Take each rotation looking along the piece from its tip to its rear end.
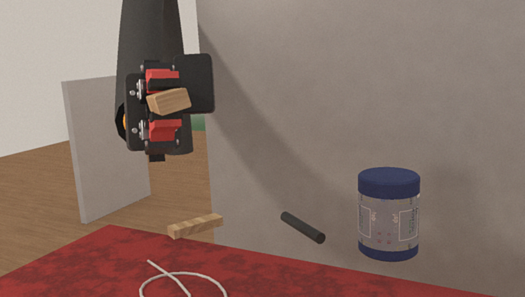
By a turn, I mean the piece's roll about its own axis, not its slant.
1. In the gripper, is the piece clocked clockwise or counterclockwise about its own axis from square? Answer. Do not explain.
counterclockwise
